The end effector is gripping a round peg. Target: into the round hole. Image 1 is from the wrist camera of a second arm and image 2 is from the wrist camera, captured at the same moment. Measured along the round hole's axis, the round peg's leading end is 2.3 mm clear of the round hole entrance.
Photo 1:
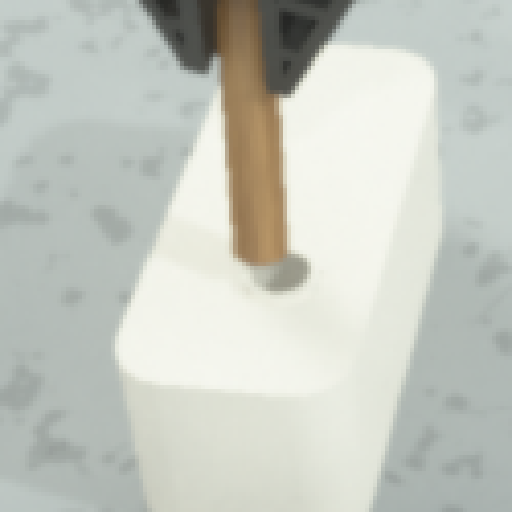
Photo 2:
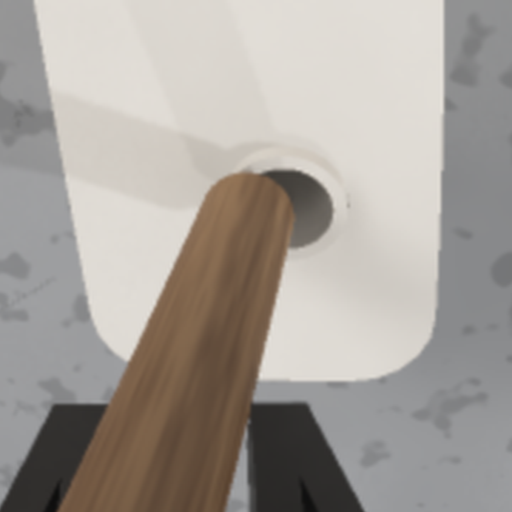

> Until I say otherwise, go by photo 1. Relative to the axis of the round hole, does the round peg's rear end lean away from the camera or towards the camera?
away
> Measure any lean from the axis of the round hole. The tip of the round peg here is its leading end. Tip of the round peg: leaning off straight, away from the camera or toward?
Toward
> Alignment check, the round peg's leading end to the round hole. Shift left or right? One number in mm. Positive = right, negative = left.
2.6
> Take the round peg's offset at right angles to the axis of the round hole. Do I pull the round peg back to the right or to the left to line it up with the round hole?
right
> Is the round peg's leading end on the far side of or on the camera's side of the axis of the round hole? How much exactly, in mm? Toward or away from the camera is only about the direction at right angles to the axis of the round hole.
2.0 mm to the far side
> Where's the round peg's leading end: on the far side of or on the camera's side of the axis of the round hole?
far side
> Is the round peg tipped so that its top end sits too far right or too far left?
right
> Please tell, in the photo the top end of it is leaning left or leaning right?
right
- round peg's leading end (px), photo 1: [261, 253]
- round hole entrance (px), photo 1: [281, 271]
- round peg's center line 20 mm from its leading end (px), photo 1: [253, 135]
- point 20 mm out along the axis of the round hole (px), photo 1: [268, 171]
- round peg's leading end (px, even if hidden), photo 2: [247, 214]
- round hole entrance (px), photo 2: [285, 210]
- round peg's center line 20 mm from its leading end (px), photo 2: [213, 316]
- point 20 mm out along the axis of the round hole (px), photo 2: [265, 355]
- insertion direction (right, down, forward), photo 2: [0.17, -0.48, 0.86]
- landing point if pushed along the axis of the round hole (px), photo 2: [250, 200]
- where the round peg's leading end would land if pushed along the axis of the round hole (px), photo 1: [262, 264]
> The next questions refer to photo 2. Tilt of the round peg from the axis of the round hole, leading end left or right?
right
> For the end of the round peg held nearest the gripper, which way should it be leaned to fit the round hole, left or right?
right
